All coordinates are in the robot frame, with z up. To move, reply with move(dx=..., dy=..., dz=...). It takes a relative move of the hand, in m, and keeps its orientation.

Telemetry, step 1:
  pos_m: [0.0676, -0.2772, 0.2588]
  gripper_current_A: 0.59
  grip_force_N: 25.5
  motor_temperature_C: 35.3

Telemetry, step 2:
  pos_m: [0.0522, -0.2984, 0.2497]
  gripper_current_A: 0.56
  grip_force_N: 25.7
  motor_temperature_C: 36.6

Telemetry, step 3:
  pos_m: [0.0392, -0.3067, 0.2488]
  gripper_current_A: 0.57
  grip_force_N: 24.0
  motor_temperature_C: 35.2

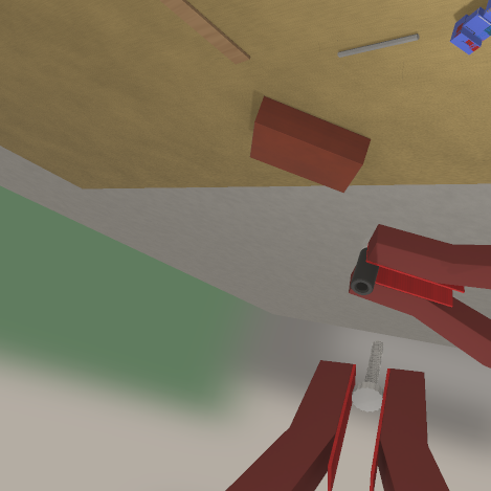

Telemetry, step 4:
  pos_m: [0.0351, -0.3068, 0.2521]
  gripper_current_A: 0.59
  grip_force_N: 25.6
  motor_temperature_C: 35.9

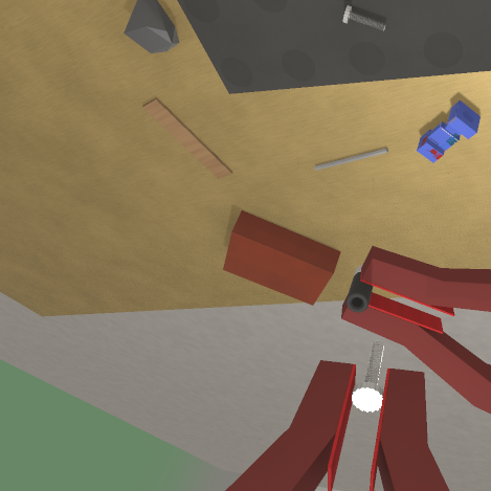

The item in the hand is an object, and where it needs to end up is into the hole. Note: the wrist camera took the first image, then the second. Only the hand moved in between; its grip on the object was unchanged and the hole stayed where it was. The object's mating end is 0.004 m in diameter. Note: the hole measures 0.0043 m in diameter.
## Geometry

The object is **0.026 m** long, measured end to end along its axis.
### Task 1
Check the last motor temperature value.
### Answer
35.9 C
